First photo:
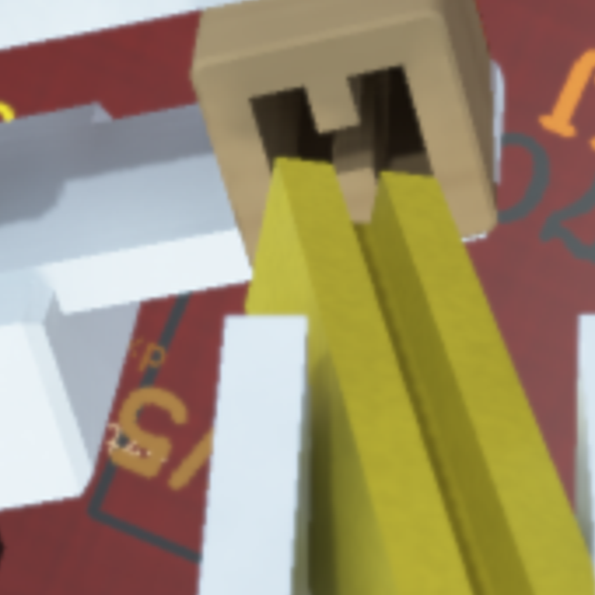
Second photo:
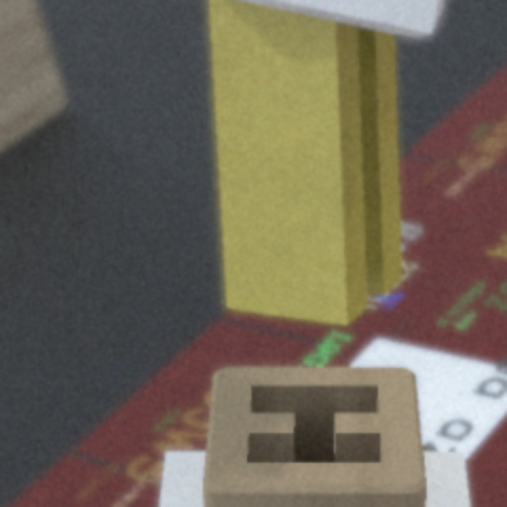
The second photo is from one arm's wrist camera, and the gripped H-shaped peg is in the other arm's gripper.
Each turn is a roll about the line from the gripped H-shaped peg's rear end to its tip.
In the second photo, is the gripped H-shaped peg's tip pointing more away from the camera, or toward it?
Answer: away

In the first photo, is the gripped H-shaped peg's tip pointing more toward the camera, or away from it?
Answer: away

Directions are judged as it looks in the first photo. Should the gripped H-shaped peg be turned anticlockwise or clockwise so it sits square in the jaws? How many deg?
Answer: 12° anticlockwise

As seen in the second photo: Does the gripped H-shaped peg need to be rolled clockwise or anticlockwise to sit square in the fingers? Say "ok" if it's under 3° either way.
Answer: anticlockwise
